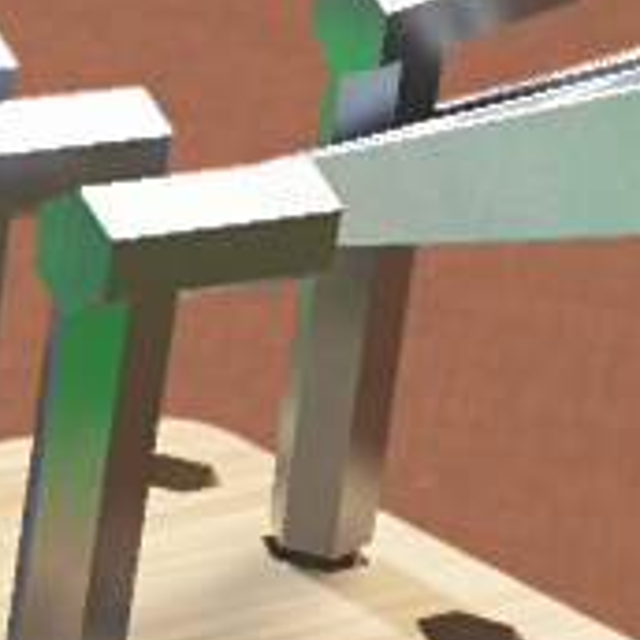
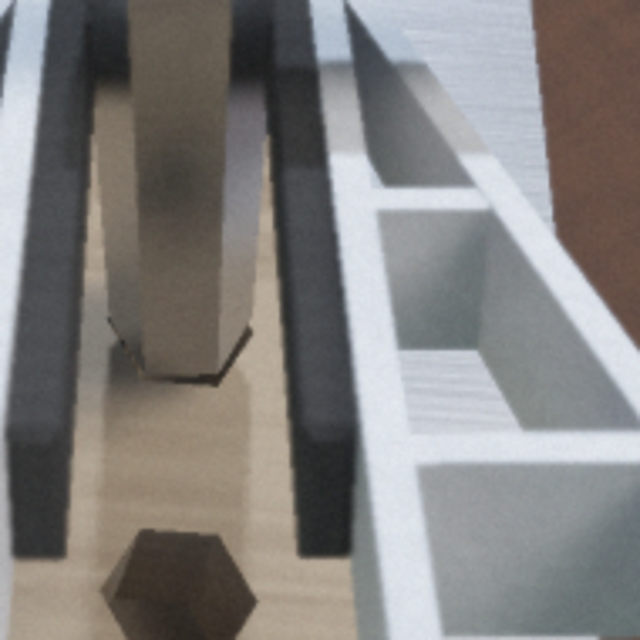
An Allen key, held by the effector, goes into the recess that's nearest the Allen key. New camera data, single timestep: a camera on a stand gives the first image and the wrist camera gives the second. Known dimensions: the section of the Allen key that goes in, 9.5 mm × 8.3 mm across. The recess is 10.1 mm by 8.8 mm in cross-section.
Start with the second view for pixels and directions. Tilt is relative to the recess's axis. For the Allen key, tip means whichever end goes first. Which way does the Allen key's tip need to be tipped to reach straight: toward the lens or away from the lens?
Toward the lens, by 9.9°.
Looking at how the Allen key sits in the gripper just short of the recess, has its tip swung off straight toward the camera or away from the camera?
Its tip has swung 9.9° away from the camera.
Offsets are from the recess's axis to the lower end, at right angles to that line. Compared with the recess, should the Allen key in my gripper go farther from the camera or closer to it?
It should go farther from the camera.
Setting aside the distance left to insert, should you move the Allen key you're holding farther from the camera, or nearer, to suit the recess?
Farther
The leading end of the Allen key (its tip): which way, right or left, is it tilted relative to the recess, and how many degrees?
Right, 7.6°
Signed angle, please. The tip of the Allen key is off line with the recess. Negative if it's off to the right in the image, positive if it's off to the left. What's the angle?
-7.6°
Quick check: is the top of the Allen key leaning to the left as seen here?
Yes.
